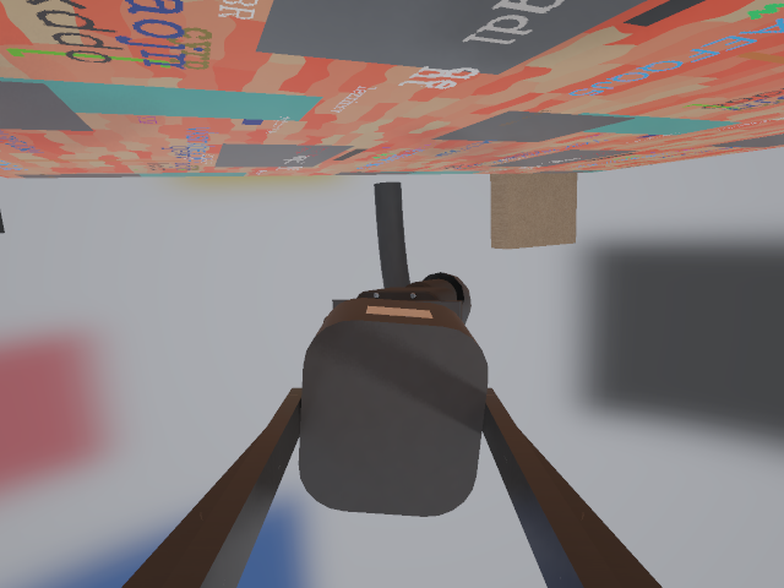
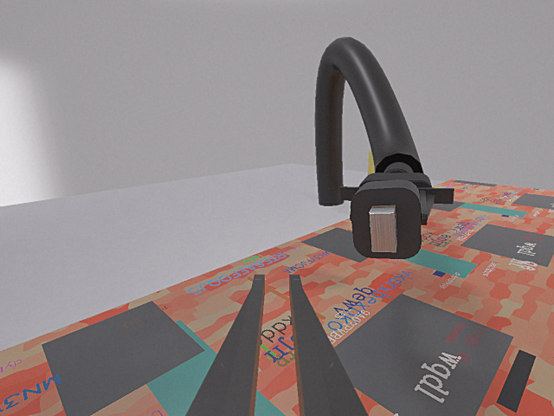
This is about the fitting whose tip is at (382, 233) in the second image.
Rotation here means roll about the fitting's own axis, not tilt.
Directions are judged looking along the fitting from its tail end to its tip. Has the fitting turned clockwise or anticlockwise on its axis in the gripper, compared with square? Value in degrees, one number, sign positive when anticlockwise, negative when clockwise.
-4.5
